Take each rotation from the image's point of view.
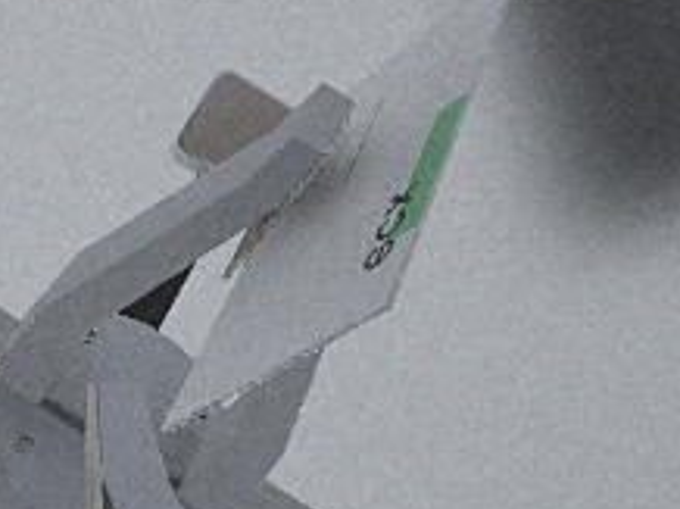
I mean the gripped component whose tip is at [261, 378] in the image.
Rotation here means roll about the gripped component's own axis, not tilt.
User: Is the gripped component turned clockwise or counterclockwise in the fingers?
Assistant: Clockwise
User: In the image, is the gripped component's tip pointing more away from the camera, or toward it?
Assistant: Toward
